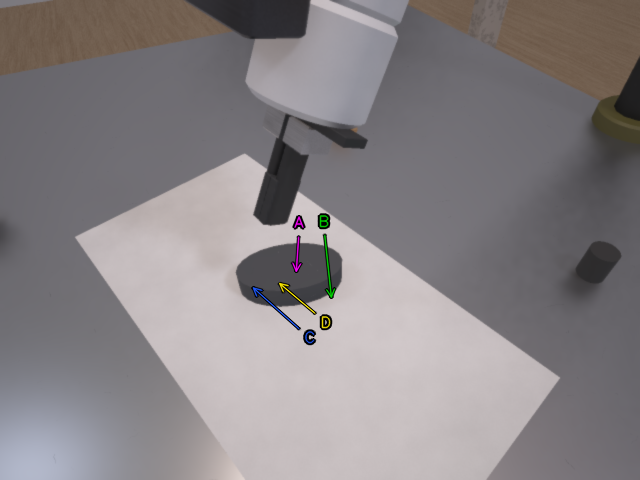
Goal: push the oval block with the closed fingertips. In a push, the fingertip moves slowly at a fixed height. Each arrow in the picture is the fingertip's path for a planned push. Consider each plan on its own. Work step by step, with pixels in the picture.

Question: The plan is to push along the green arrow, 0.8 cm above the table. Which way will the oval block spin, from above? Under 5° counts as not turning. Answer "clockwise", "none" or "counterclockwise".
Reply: Center of mass: [290, 273]
Path: [324, 235] to [331, 297]
Looking along the push, its line passes 3.4 cm left of the center of mass.
Pushing on the left turns it clockwise.
Answer: clockwise

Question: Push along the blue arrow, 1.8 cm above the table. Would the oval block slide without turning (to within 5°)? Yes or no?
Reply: Center of mass: [290, 273]
Path: [298, 328] to [253, 288]
Looking along the push, its line passes 3.5 cm left of the center of mass.
Pushing on the left turns it clockwise.
Answer: No
